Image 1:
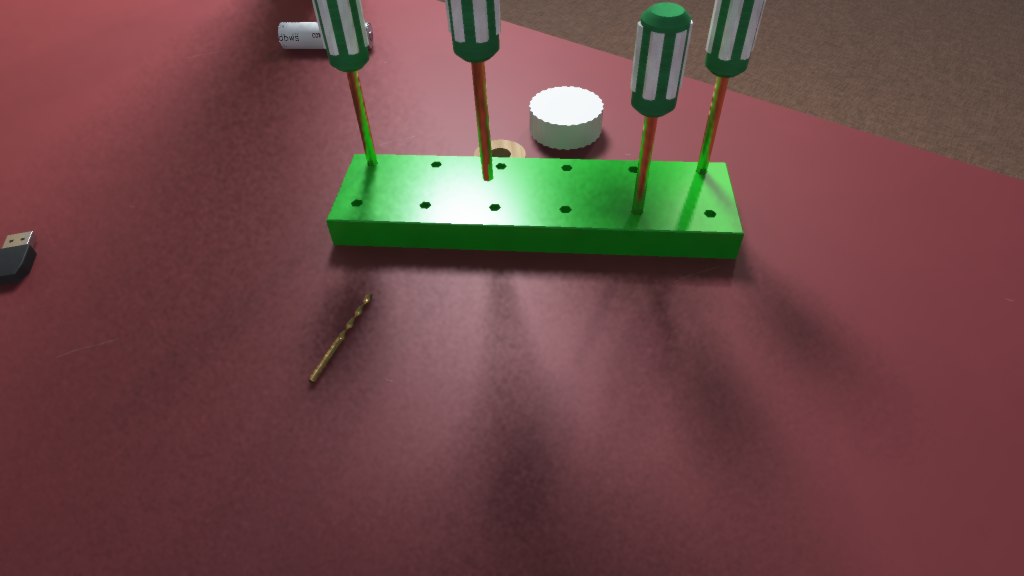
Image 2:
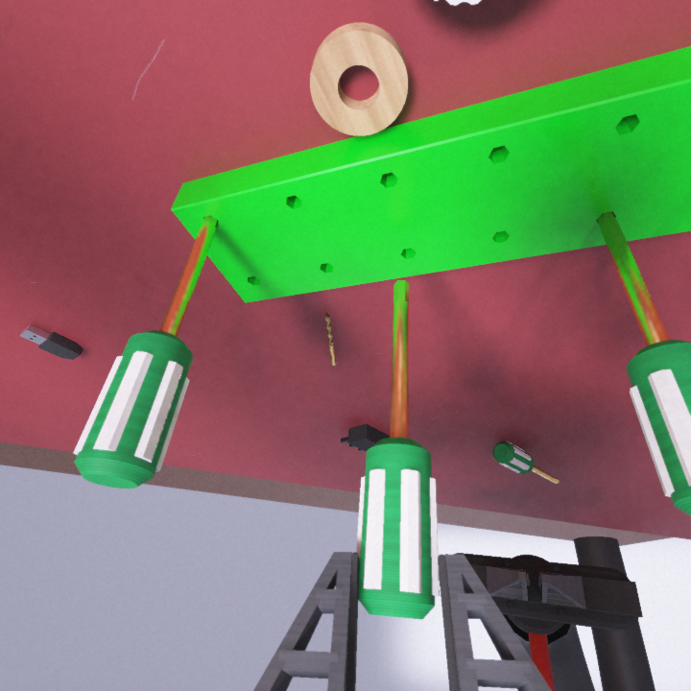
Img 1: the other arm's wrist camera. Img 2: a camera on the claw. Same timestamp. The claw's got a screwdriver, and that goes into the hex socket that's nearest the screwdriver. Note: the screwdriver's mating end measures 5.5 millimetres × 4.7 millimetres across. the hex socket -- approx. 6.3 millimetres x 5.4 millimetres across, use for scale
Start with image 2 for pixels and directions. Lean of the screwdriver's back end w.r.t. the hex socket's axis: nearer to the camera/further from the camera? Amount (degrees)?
1.0° further
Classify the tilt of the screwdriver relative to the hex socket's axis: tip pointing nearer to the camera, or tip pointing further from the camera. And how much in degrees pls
1.0° nearer
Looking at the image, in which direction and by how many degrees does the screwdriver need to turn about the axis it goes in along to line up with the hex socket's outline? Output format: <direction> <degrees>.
counterclockwise 11.6
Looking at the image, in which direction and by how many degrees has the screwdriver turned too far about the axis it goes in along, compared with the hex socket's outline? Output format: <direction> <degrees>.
clockwise 11.6
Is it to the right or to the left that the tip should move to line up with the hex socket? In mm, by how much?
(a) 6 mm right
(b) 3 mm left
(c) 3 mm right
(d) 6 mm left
c
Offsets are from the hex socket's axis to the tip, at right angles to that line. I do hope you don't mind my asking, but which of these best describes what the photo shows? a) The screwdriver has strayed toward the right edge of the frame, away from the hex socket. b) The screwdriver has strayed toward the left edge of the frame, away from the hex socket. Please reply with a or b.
b
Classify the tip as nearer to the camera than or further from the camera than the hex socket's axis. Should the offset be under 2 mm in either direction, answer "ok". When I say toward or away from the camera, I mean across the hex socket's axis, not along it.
ok
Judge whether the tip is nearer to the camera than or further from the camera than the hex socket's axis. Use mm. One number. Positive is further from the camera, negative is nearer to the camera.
-1
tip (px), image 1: (488, 178)
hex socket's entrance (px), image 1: (494, 207)
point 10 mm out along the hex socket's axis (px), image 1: (493, 191)
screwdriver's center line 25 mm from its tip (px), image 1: (484, 133)
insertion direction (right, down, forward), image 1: [0.03, 0.69, 0.73]
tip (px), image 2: (401, 283)
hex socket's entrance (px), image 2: (408, 253)
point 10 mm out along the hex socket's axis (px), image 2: (408, 271)
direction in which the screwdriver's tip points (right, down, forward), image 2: [0.08, -0.84, 0.54]
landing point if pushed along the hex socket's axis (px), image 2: (401, 252)
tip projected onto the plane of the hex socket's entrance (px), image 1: (489, 205)
